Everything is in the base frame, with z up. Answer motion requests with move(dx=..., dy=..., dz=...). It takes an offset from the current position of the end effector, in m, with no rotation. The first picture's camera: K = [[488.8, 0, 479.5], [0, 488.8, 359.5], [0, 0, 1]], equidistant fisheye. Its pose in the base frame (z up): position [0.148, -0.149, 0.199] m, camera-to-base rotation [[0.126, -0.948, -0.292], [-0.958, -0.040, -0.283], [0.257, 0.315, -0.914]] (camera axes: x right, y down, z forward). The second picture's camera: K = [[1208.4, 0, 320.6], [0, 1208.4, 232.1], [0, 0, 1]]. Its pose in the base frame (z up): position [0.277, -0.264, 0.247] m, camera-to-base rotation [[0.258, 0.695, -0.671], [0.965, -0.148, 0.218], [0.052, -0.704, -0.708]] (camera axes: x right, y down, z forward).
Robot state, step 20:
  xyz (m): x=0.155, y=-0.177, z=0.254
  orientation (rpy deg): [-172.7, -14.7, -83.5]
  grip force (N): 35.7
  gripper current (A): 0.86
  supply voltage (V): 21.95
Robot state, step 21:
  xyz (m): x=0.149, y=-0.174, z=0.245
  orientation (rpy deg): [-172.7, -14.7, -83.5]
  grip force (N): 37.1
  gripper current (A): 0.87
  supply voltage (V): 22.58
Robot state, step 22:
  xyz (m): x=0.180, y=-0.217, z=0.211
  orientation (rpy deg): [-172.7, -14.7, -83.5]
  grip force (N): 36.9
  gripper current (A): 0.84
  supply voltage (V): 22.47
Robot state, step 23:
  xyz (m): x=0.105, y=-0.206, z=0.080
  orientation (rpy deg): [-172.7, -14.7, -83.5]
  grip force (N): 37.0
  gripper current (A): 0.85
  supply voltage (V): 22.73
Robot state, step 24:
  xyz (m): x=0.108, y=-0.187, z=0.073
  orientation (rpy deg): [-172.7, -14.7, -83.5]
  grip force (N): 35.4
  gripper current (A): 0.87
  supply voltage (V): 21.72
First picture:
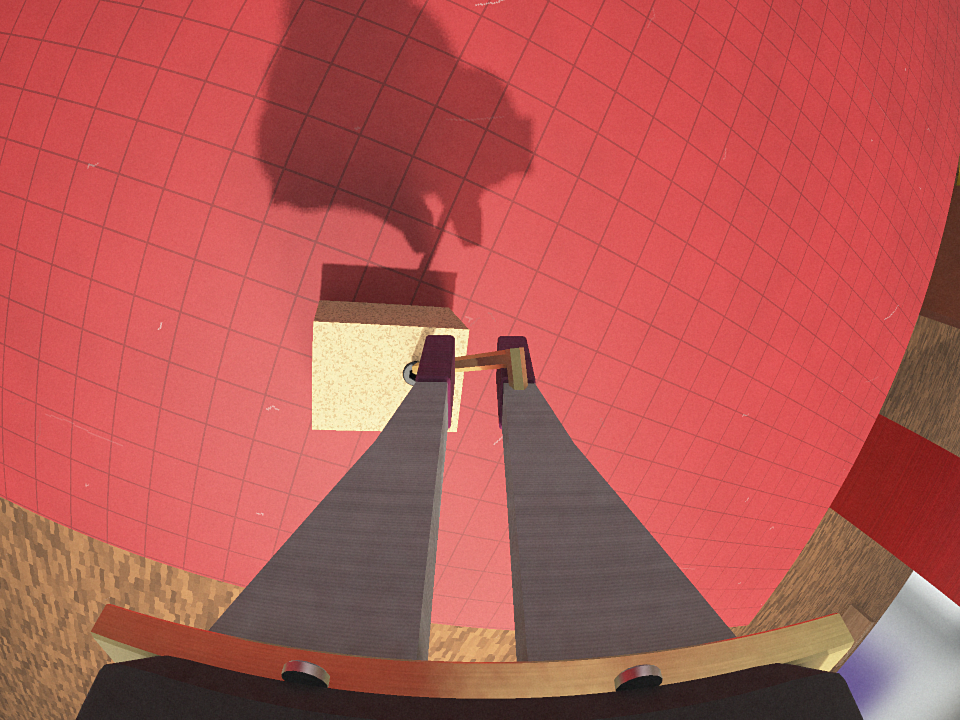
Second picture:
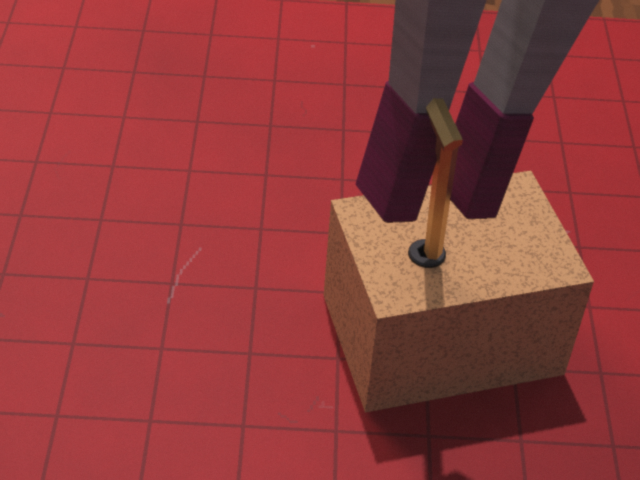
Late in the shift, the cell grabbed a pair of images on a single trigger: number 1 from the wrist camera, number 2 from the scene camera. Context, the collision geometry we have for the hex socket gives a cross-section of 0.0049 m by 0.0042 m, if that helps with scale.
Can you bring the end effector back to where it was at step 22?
move(dx=0.072, dy=-0.030, dz=0.138)

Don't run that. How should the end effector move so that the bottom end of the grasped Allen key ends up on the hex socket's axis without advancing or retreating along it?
move(dx=-0.003, dy=0.000, dz=0.000)

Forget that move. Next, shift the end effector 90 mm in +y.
move(dx=0.000, dy=0.090, dz=0.000)
